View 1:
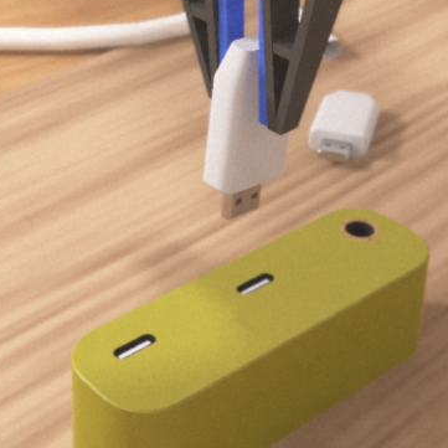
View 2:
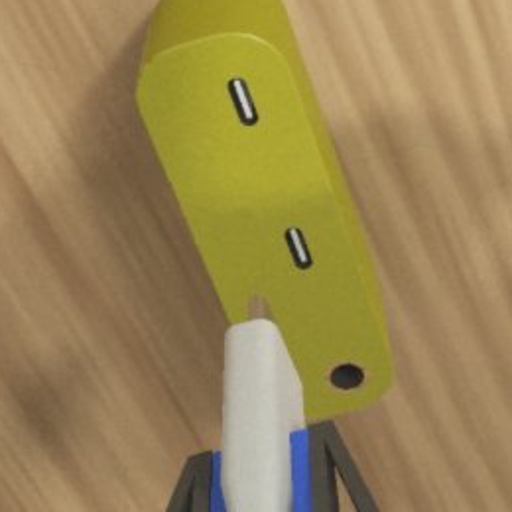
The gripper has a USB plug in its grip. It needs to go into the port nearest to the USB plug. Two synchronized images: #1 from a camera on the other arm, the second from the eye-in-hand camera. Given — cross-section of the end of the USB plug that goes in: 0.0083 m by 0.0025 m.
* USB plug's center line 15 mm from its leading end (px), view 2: (265, 414)

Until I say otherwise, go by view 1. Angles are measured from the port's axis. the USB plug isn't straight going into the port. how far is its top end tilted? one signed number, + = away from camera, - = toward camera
+2°
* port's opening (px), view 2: (298, 248)
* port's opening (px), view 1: (255, 283)
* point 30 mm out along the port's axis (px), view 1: (262, 144)

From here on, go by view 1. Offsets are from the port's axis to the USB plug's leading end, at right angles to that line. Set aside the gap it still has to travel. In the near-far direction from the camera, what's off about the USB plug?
It's too near the camera.

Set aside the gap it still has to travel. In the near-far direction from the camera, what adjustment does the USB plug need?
Move it farther from the camera.
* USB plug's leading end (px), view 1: (239, 211)
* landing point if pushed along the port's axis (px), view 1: (235, 310)

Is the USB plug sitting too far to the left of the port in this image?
Yes

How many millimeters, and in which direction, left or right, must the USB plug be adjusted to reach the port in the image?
3.5 mm, right
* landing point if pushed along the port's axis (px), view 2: (261, 213)
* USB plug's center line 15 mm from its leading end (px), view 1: (248, 135)
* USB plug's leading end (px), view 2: (263, 314)
